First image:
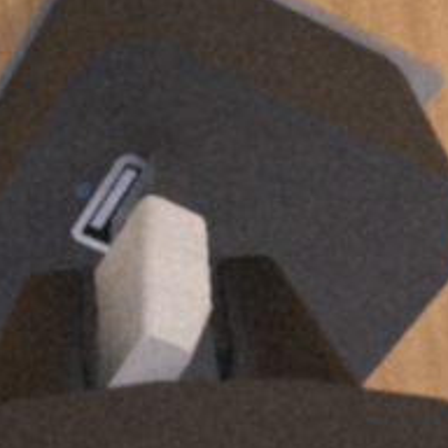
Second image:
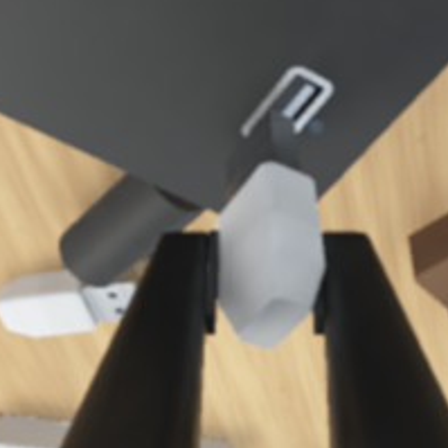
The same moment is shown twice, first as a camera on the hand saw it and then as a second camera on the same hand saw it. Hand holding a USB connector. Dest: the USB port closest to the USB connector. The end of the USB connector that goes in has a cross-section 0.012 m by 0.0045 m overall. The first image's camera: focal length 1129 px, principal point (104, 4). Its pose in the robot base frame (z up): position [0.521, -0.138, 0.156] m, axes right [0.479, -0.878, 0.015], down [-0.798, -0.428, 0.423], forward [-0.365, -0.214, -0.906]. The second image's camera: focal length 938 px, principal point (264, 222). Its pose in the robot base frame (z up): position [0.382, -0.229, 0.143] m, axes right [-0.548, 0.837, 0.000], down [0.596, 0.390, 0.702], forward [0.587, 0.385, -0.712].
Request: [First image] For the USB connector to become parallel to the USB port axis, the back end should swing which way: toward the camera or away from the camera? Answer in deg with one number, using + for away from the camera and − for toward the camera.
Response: 2

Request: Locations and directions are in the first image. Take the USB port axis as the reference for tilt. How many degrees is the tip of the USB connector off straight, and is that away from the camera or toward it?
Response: 2°, away from the camera

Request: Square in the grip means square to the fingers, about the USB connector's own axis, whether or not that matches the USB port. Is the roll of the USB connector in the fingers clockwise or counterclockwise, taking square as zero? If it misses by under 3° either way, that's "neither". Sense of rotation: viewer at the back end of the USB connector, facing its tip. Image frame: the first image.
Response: Clockwise

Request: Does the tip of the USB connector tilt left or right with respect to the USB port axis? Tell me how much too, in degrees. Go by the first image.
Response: Right, 3°

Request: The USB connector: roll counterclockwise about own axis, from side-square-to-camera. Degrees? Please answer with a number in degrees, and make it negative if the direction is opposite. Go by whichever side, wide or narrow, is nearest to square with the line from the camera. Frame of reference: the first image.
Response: -27

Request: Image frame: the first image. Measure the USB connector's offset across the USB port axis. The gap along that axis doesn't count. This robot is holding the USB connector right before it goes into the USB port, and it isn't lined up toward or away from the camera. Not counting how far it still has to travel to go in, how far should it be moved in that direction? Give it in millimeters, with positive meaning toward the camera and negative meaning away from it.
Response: -4 mm

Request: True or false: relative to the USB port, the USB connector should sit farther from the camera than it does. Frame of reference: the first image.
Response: True

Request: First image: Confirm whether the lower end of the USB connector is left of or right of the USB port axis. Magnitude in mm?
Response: Right, 4 mm

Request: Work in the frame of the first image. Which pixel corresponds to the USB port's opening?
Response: (119, 205)

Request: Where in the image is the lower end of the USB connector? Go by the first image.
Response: (149, 191)

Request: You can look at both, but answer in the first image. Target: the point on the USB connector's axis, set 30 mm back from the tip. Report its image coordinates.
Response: (147, 357)

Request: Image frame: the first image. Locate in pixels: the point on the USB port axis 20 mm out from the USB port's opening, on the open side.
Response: (124, 311)

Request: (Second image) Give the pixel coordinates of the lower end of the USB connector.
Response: (259, 141)

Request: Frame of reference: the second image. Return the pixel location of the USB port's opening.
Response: (286, 110)

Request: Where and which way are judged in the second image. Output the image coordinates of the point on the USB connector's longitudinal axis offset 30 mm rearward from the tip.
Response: (272, 307)

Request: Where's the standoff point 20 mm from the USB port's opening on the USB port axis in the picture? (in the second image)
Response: (288, 207)

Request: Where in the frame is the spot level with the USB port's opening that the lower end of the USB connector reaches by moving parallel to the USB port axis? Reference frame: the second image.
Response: (259, 129)

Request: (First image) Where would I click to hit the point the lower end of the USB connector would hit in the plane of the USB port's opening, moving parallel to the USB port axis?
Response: (148, 179)

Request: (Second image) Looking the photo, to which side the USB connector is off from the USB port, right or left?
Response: Left

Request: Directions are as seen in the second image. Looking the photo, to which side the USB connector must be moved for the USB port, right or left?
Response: Right
